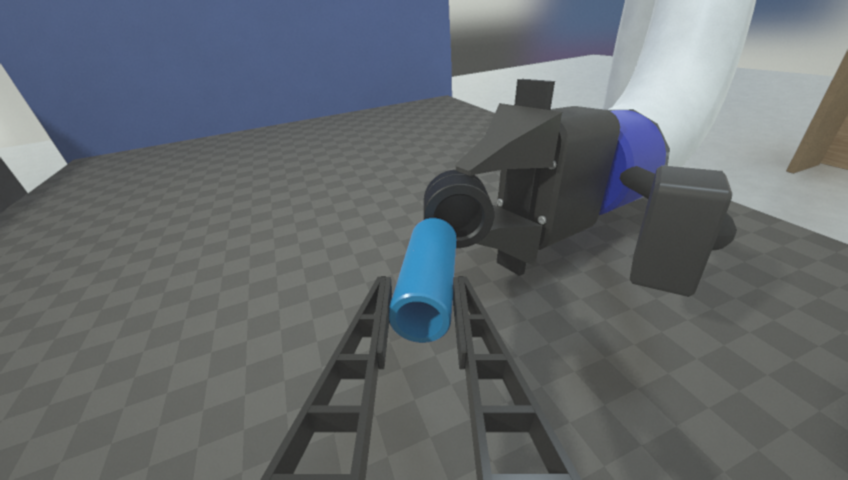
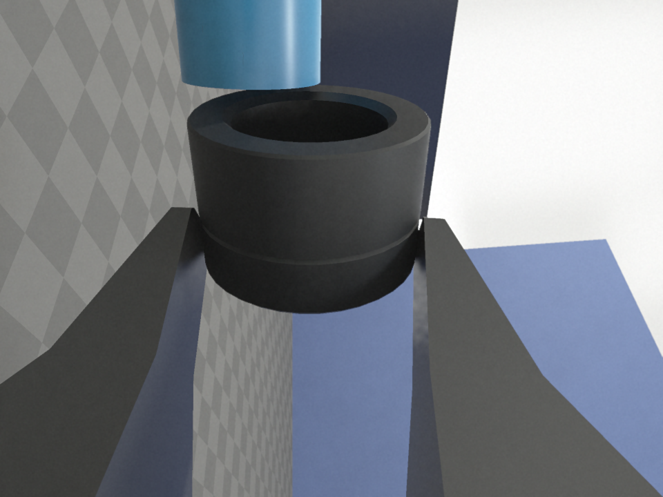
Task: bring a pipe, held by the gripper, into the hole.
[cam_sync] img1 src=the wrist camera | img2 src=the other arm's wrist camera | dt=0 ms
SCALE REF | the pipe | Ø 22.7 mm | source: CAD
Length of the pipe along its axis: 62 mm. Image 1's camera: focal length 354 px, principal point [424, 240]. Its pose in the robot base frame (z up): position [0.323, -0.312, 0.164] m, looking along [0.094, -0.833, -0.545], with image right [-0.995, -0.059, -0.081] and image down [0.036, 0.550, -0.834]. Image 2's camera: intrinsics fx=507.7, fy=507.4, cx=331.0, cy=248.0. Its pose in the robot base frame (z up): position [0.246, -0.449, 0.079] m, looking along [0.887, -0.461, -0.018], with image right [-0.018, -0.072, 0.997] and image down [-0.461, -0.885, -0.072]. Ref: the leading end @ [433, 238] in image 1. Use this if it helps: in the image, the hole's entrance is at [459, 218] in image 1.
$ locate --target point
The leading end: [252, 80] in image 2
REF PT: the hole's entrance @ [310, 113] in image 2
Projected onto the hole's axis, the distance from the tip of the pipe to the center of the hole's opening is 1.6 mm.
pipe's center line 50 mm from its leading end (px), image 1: [422, 299]
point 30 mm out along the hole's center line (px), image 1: [465, 247]
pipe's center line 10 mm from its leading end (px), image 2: [249, 14]
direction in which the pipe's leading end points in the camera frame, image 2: [-0.03, 0.91, 0.42]
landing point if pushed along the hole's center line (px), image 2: [252, 89]
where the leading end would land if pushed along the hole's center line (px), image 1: [433, 237]

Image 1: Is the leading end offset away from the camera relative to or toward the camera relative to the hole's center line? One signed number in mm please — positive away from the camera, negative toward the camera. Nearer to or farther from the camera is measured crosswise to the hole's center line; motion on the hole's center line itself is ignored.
9.0

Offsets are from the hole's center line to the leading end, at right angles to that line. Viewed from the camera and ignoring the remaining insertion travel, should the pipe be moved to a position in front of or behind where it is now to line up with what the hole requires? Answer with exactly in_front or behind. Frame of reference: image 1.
in_front

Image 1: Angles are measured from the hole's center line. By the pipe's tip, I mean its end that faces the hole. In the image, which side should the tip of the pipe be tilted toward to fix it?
Left

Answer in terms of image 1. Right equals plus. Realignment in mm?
13.8 mm

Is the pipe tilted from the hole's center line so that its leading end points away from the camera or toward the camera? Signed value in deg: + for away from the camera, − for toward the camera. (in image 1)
1.1

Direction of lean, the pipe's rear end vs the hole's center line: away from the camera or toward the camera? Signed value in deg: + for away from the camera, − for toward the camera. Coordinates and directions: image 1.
-1.1

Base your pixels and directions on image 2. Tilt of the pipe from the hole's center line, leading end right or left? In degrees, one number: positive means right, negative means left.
-1.1
